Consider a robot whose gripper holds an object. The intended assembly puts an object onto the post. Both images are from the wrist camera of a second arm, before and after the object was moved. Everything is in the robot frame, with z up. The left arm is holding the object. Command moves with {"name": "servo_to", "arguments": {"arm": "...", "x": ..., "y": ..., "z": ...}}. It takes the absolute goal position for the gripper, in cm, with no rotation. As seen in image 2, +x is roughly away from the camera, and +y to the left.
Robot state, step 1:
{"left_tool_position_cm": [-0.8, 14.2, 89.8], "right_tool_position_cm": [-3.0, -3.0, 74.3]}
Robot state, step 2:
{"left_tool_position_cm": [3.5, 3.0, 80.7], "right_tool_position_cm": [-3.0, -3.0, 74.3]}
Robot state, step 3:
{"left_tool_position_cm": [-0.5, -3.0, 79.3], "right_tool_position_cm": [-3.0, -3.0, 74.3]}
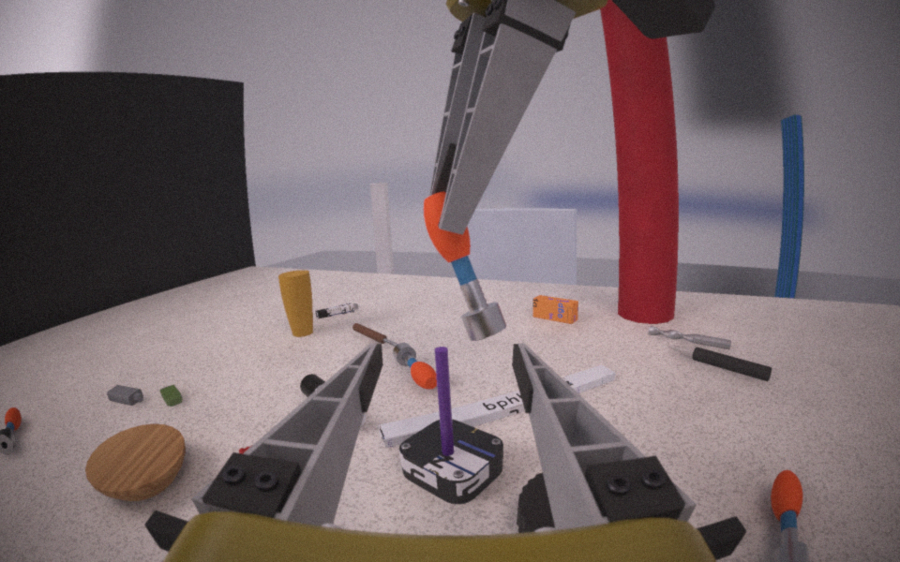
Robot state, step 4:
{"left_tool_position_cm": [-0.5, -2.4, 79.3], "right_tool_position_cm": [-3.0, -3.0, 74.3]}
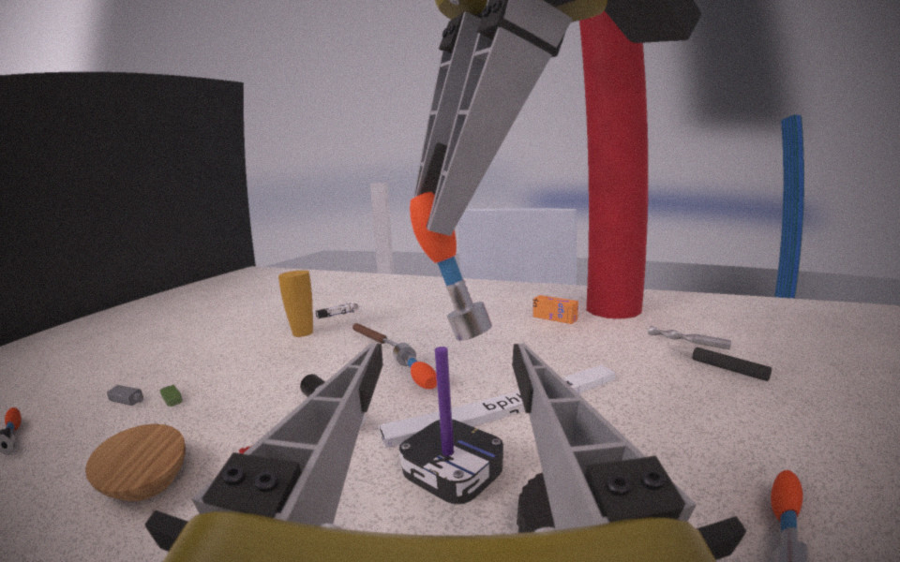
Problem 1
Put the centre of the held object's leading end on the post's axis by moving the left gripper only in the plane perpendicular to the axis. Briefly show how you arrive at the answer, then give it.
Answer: Now at [-0.5, -2.4, 79.3]
Move by [-0.6, 1.5, 0.0]
x: -0.5 - 0.6 = -1.1
y: -2.4 + 1.5 = -0.9
z: 79.3 + 0.0 = 79.3
=> {"name": "servo_to", "arguments": {"arm": "left", "x": -1.1, "y": -0.9, "z": 79.3}}

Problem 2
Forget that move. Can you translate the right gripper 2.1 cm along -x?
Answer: {"name": "servo_to", "arguments": {"arm": "right", "x": -5.1, "y": -3.0, "z": 74.3}}
